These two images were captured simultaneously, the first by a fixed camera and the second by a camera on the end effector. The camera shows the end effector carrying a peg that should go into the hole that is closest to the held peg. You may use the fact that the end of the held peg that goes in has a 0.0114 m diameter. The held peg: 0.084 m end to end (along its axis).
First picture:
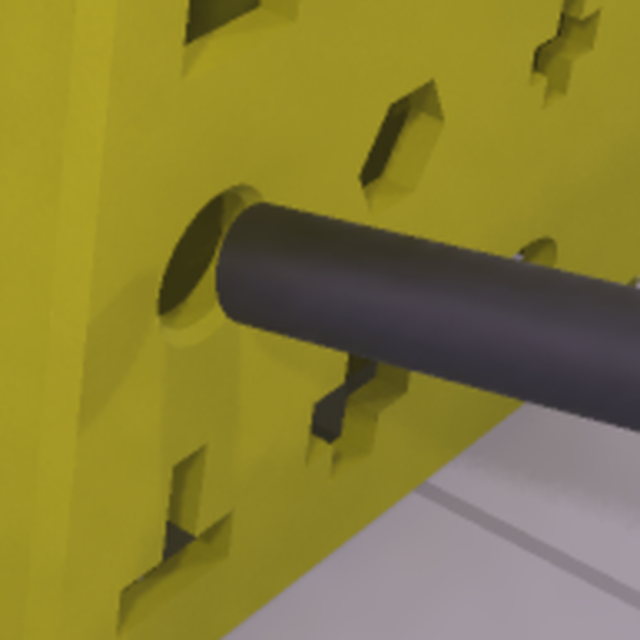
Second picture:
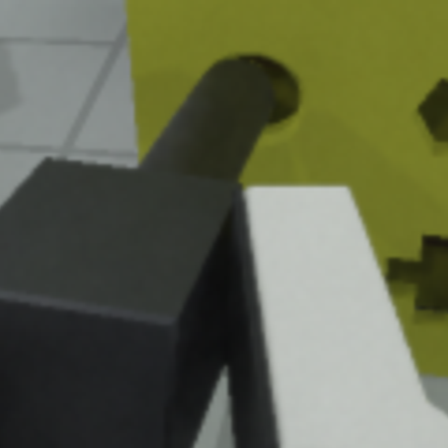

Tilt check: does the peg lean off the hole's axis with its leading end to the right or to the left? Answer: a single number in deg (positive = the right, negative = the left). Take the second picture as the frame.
4
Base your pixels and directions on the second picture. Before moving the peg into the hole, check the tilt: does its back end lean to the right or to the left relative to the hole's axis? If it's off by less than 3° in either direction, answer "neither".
left
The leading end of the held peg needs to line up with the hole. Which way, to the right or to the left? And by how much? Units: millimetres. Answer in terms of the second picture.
right, 2.6 mm
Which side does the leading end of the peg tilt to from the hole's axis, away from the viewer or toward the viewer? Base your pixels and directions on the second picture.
away
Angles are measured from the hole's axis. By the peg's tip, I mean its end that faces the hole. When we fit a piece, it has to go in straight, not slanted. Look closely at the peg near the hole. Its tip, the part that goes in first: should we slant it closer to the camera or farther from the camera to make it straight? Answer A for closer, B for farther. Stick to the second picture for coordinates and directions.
A
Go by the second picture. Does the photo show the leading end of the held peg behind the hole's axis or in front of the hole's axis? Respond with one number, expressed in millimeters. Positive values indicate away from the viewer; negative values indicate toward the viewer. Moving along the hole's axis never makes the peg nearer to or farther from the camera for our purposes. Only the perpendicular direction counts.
-3.1
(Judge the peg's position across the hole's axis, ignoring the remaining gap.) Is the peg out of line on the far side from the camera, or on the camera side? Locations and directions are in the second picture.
On the camera side, 3.1 mm.
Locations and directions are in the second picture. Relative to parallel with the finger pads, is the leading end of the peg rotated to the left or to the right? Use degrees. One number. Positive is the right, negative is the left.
15
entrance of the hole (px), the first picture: (213, 266)
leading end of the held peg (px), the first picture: (253, 263)
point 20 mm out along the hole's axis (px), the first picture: (391, 357)
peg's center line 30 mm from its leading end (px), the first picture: (545, 336)
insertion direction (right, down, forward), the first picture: [-0.72, -0.38, 0.59]
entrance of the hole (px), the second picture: (253, 100)
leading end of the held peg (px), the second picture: (235, 96)
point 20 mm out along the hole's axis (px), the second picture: (228, 175)
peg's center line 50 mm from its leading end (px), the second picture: (151, 238)
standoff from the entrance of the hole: 5.4 mm
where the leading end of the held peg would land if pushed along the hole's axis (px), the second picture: (242, 78)
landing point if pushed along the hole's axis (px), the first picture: (207, 239)
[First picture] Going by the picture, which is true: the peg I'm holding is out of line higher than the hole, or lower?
higher
